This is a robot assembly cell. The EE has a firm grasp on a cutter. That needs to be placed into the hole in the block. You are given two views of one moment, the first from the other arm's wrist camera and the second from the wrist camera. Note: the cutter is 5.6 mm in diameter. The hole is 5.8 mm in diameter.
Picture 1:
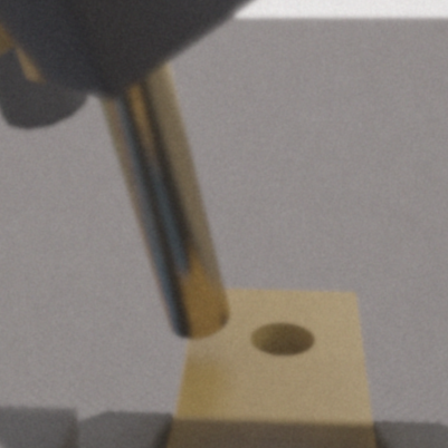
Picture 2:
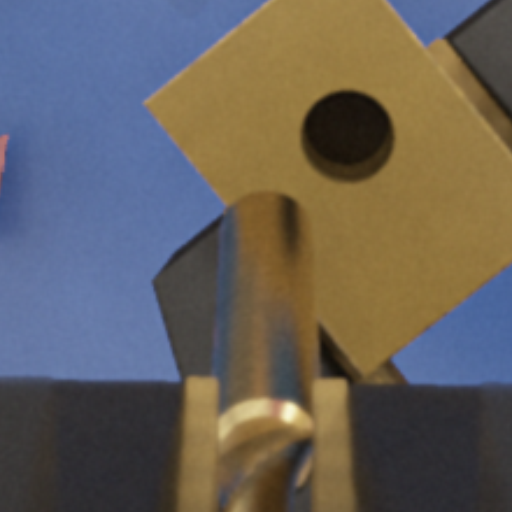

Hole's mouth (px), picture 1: (282, 339)
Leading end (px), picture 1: (200, 321)
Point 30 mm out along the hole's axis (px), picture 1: (293, 0)
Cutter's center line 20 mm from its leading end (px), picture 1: (148, 133)
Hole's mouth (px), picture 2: (347, 136)
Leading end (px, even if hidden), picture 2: (266, 229)
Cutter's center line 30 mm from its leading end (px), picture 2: (265, 488)
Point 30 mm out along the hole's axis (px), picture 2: (349, 178)
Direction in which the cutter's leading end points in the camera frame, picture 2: [0.07, -0.34, 0.94]
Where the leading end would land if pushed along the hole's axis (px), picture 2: (267, 225)
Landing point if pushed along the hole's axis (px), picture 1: (200, 343)
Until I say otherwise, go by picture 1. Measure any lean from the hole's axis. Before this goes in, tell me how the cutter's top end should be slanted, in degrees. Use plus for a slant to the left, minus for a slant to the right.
-10°
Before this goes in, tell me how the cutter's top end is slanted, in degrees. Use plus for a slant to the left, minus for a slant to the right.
+10°
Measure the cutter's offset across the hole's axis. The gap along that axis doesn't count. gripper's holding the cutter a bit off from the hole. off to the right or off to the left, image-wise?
to the left
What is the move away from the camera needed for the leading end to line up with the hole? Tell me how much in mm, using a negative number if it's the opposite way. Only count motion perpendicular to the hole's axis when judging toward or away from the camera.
0.9
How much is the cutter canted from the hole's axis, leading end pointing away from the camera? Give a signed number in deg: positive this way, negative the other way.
15
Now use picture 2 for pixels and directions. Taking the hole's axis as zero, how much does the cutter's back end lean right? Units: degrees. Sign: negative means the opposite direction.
2
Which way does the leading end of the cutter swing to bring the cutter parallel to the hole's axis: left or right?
Right
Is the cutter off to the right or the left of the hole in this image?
The left
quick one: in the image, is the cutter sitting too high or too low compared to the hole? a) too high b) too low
b
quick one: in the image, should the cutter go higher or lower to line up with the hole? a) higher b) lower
a
